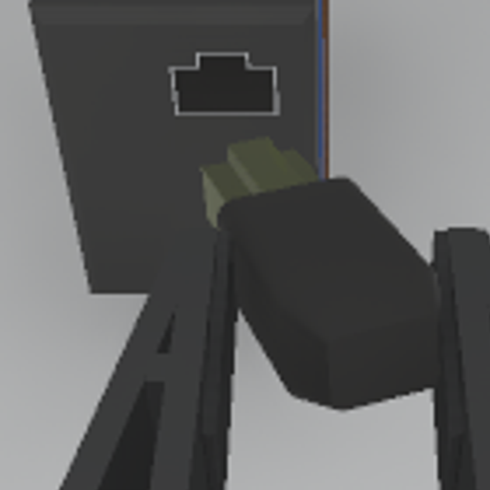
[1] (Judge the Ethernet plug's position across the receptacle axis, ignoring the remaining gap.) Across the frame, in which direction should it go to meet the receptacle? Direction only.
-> left

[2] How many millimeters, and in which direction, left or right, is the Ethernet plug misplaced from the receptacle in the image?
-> 3.9 mm, right

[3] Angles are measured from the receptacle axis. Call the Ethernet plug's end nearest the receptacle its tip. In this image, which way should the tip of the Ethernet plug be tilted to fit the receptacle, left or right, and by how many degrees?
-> Right, 17 degrees

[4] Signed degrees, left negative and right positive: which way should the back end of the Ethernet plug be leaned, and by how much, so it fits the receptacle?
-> -17°

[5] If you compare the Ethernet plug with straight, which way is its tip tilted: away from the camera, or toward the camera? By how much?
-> Away from the camera, 22 degrees

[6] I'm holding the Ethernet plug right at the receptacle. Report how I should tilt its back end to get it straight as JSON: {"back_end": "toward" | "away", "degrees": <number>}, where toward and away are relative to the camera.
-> {"back_end": "away", "degrees": 22}

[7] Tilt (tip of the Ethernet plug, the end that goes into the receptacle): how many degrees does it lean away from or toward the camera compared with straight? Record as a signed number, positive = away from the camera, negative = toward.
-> 22°

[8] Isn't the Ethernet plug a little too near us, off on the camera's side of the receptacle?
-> No

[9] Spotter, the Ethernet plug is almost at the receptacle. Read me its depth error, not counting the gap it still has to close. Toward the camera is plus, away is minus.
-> -2.0 mm

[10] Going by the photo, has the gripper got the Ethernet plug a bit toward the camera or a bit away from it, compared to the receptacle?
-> A bit away from the camera, 2.0 mm.
